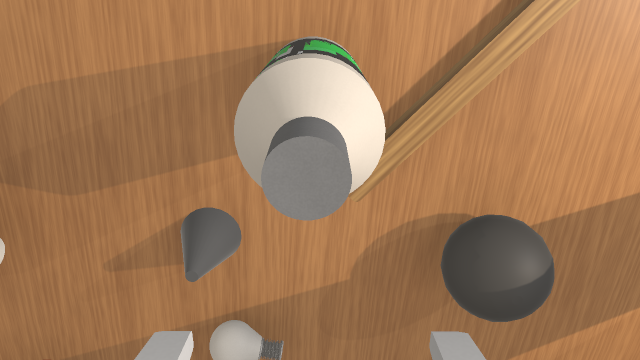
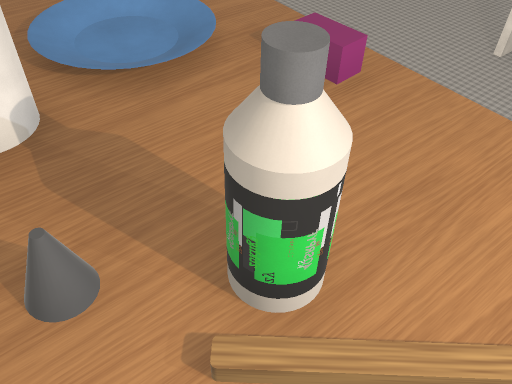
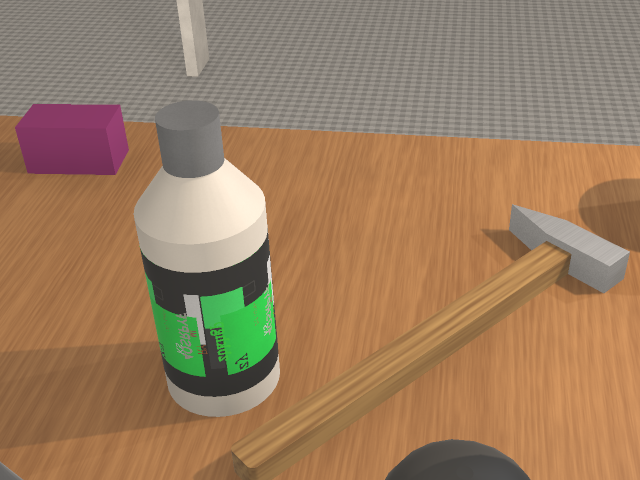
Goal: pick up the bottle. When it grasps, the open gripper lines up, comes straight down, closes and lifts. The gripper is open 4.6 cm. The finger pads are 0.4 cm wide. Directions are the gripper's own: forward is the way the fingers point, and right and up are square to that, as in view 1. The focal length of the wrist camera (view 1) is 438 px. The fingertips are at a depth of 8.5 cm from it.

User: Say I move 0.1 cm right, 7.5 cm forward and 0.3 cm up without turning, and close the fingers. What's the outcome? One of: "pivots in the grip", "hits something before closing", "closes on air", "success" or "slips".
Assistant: success

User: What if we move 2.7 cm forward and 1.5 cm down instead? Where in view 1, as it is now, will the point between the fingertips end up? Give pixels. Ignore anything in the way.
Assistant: (313, 310)

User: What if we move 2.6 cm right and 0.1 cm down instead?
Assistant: (447, 341)

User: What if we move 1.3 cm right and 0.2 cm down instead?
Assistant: (377, 345)

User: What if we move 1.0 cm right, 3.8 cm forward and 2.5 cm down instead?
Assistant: (346, 312)

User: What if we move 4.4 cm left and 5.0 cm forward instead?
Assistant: (169, 218)
